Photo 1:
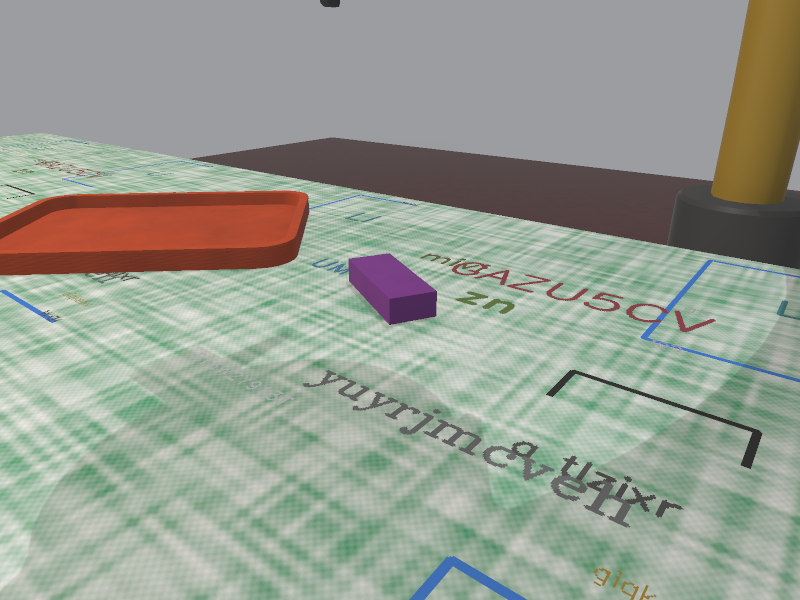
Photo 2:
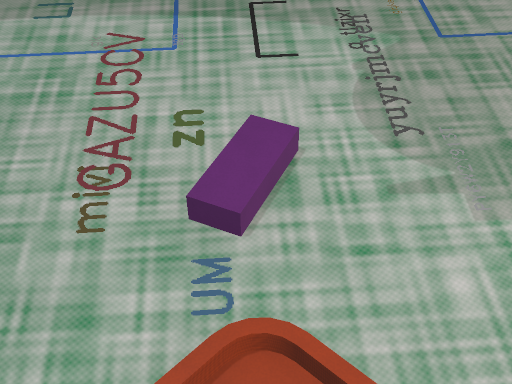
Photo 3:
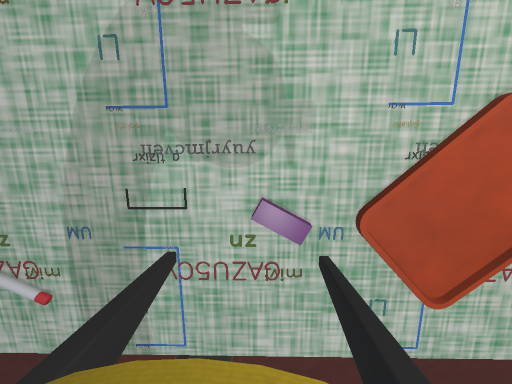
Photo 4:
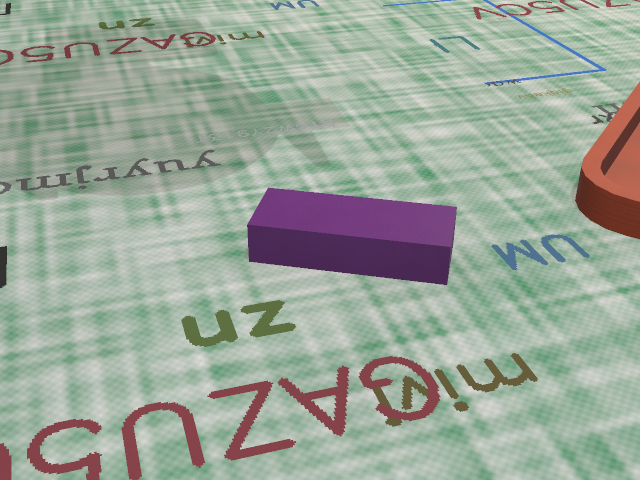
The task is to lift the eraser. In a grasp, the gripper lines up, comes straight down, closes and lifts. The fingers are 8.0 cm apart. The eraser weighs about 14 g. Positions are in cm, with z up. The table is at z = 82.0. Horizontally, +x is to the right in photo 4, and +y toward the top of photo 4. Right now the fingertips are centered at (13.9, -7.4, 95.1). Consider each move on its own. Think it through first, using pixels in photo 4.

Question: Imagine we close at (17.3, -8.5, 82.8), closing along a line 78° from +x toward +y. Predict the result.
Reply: Open fingertips: (332, 306) and (377, 171)
Their height above the table: 0.8 cm
Way in: clear.
The fingers overlap it by 0.5 cm from their tips.
Width at the pads: 2.3 cm
Once gripped, the pads press on it head-on.
Weight: about 14 g
Center of mass: (353, 234), 0.1 cm horizontally from the middle of where it's gripped
The pads can hold that.
Answer: It's held firmly, and lifts cleanly.

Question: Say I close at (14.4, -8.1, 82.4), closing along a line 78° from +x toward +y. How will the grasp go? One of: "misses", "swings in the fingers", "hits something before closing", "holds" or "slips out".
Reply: Open fingertips: (221, 309) and (291, 175)
Their height above the table: 0.4 cm
Way in: clear.
The fingers overlap it by 0.9 cm from their tips.
Width at the pads: 2.3 cm
Once gripped, the pads press on it head-on.
Weight: about 14 g
Center of mass: (353, 234), 2.8 cm horizontally from the middle of where it's gripped
The pads can hold that.
Answer: holds

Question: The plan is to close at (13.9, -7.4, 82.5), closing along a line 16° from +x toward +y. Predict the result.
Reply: Open fingertips: (116, 238) and (367, 204)
Their height above the table: 0.5 cm
Way in: clear.
The fingers overlap it by 0.8 cm from their tips.
They only catch its edge, so the first finger pushes it aside.
Answer: A finger catches its edge, and pushes it aside.

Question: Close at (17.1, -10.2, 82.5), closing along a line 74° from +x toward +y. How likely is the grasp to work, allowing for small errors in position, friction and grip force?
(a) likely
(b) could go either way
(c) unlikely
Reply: Open fingertips: (313, 354) and (384, 203)
Their height above the table: 0.5 cm
Way in: clear.
The fingers overlap it by 0.8 cm from their tips.
Width at the pads: 2.3 cm
Once gripped, the pads press on it about 5° from head-on.
Weight: about 14 g
Center of mass: (353, 234), 0.4 cm horizontally from the middle of where it's gripped
The pads can hold that.
Answer: a

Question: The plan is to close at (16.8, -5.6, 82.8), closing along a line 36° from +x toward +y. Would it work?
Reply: Open fingertips: (234, 220) and (429, 154)
Their height above the table: 0.8 cm
Way in: clear.
The fingers overlap it by 0.5 cm from their tips.
They meet a corner or a slope.
That's too steep for friction to hold.
Answer: No.

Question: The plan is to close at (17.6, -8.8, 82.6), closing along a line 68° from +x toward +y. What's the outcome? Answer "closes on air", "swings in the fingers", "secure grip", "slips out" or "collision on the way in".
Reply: Open fingertips: (317, 313) and (408, 182)
Their height above the table: 0.6 cm
Way in: clear.
The fingers overlap it by 0.7 cm from their tips.
Width at the pads: 2.4 cm
Once gripped, the pads press on it about 10° from head-on.
Weight: about 14 g
Center of mass: (353, 234), 0.5 cm horizontally from the middle of where it's gripped
The pads can hold that.
Answer: secure grip
